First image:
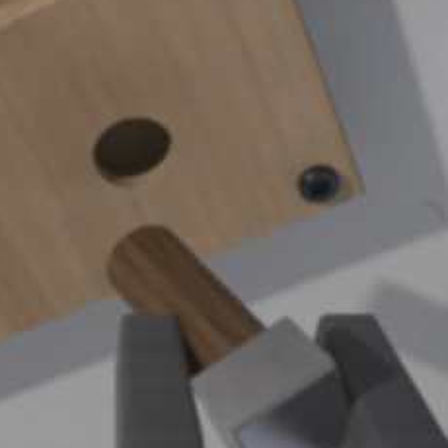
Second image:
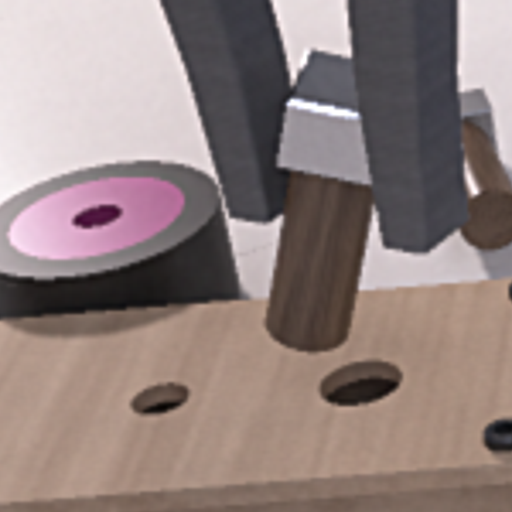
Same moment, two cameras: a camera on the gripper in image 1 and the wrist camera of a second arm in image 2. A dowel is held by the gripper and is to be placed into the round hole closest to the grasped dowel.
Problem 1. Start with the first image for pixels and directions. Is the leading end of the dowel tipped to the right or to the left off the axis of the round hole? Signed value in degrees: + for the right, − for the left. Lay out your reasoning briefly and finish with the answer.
Leading end at (142, 260)
30 mm back along its center line: (266, 396)
If it were straight, that would be at (176, 420)
The difference has a component of 94.2 px to the right
At about 9.16 px/mm, that's 94.2 / 9.16 = 10.3 mm
Its tail end leans asin(10.3 / 30) = 20° that way, so its leading end points to the left
=> -20
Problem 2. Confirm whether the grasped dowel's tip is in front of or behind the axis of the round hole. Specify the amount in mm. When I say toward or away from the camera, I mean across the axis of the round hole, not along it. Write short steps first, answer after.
The first image: leading end at (142, 260), round hole at (133, 153)
The second image: leading end at (307, 325), round hole at (360, 382)
Let g be the gap along the axis, d the offset away from the first image's camera, and s the offset to the right in the first image
s ≈ -1.8 mm
In the first image it looks 13.9 mm out along the axis: 0.53 g + 0.85 d + 0.01 s = 13.9
In the second image it looks 8.5 mm out along the axis: 0.86 g - 0.46 d - 0.23 s = 8.5
Solving: g = 13.6 mm, d = 7.9 mm
=> 7.9 mm behind
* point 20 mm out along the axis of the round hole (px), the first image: (152, 238)
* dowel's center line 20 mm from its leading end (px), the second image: (331, 198)
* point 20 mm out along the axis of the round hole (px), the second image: (335, 251)
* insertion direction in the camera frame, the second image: [0.09, 0.89, 0.44]
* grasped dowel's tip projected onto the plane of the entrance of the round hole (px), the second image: (326, 415)
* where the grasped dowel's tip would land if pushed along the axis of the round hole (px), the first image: (130, 202)
